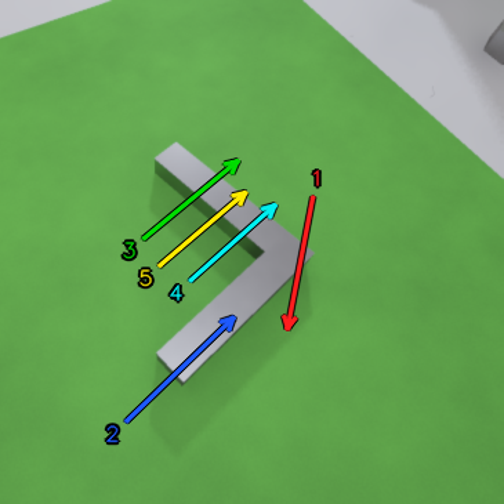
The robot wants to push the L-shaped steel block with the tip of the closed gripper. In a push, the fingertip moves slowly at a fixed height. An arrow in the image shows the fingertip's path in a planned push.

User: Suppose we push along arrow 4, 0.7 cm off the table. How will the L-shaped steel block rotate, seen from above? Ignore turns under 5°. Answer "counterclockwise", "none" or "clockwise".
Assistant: none
